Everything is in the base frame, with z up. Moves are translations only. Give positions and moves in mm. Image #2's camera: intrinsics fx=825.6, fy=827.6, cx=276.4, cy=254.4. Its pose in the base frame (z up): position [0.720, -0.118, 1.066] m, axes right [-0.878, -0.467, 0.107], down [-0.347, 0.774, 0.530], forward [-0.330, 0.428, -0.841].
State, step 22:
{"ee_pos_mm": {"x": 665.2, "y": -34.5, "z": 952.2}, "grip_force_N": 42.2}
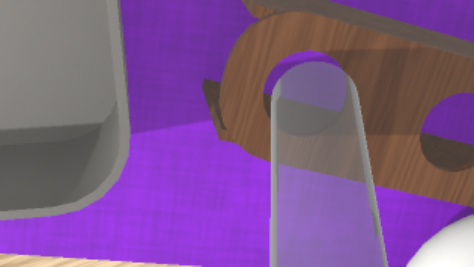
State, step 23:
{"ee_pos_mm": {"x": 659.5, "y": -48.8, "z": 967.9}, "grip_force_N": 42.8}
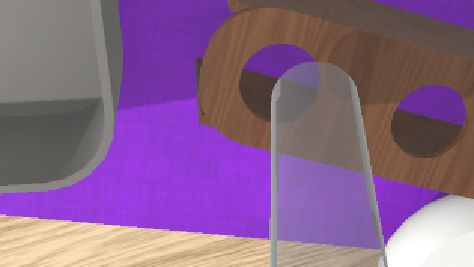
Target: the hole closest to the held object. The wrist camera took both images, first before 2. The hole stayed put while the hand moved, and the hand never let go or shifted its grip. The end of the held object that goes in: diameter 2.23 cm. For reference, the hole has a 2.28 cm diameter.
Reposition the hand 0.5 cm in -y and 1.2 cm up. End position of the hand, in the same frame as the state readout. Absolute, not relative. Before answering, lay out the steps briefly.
Now at {"x": 659.5, "y": -48.8, "z": 967.9}
Move by {"x": 0.0, "y": -5.0, "z": 12.0}
x: 659.5 + 0.0 = 659.5
y: -48.8 - 5.0 = -53.8
z: 967.9 + 12.0 = 979.9
So: {"x": 659.5, "y": -53.8, "z": 979.9}
